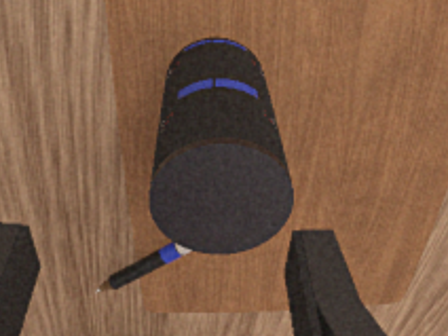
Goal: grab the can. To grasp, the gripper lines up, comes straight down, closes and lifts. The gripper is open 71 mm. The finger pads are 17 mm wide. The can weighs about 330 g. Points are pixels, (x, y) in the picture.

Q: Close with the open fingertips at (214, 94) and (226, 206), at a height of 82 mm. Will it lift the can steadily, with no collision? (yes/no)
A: yes
